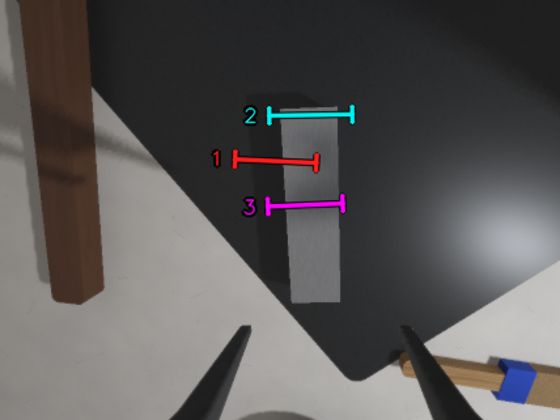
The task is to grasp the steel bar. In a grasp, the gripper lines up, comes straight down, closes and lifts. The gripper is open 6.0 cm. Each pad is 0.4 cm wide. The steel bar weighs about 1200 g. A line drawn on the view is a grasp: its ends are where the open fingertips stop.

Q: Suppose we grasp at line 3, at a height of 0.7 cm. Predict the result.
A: It's held firmly, and lifts cleanly.
